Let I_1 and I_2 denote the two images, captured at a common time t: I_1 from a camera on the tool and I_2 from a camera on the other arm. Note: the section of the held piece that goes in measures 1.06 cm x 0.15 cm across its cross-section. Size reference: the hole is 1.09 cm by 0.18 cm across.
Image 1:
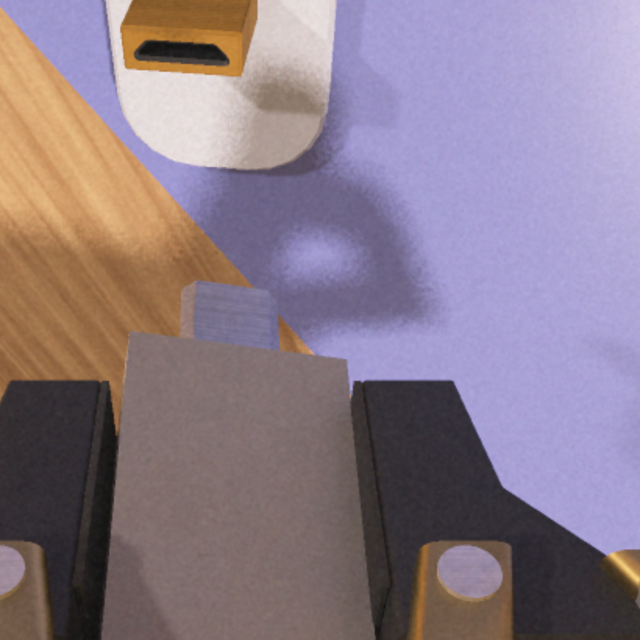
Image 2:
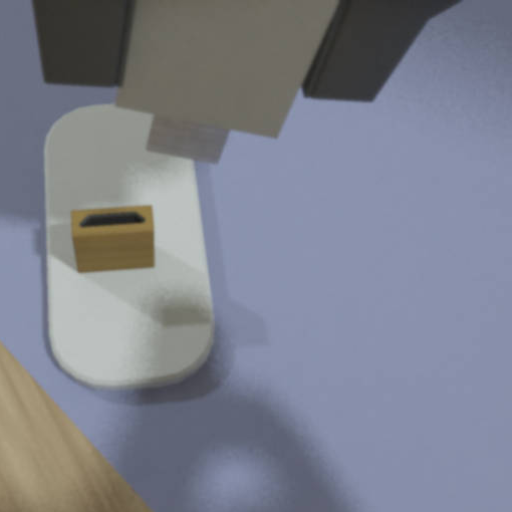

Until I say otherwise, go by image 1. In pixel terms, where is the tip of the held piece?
[231, 289]
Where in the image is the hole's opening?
[181, 52]
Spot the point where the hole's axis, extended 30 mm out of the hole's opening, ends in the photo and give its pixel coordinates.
[124, 207]
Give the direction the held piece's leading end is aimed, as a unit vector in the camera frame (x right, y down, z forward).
[0.00, -0.81, 0.59]
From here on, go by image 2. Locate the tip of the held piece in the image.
[182, 153]
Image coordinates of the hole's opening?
[112, 219]
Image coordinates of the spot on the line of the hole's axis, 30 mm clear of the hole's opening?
[103, 107]
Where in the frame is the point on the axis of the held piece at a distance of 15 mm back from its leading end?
[203, 82]
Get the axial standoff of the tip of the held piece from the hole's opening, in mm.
30.2
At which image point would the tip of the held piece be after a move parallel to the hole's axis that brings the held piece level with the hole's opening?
[177, 260]
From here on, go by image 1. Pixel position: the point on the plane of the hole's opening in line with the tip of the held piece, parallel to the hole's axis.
[268, 130]
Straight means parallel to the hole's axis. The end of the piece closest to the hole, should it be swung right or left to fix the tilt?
It should be swung right.
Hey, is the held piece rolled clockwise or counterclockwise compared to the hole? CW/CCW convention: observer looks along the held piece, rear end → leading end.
Clockwise
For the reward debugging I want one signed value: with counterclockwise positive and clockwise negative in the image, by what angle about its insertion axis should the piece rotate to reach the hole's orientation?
12°
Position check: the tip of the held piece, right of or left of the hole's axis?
Right
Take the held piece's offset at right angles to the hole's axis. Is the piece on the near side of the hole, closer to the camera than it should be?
No
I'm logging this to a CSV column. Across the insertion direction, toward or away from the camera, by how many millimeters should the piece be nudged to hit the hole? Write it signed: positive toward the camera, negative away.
6.1
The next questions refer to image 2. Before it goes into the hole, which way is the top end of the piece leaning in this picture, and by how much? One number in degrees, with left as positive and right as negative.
-9°
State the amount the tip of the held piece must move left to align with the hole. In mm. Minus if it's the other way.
11.3
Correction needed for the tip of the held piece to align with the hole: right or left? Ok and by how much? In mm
11.3 mm left
